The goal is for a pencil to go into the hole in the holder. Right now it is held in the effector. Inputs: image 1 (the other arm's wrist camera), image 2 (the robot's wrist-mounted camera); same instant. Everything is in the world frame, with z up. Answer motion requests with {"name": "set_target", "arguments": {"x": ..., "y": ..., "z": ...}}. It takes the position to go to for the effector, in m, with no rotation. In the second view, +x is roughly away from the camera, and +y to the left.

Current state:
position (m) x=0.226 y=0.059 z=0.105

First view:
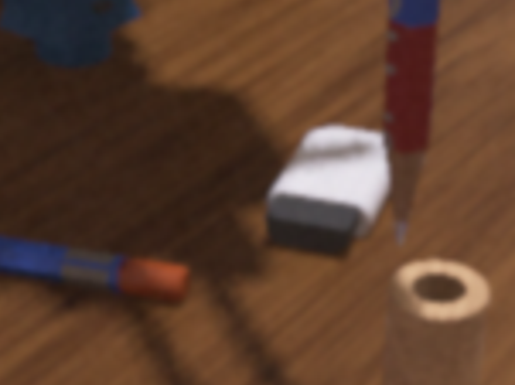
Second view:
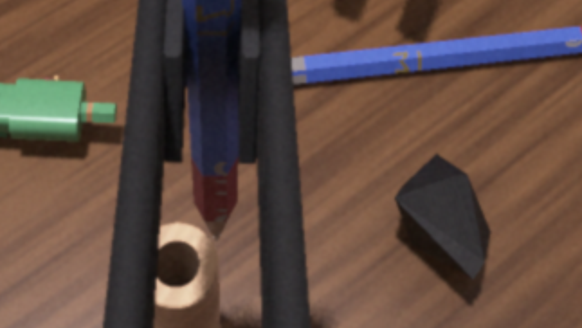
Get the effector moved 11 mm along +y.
{"name": "set_target", "arguments": {"x": 0.226, "y": 0.070, "z": 0.105}}

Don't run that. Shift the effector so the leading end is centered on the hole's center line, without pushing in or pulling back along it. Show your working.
Now at x=0.226 y=0.059 z=0.105
Move by x=0.000 y=0.009 z=0.000
x: 0.226 + 0.000 = 0.226
y: 0.059 + 0.009 = 0.068
z: 0.105 + 0.000 = 0.105
Final answer: {"name": "set_target", "arguments": {"x": 0.226, "y": 0.068, "z": 0.105}}
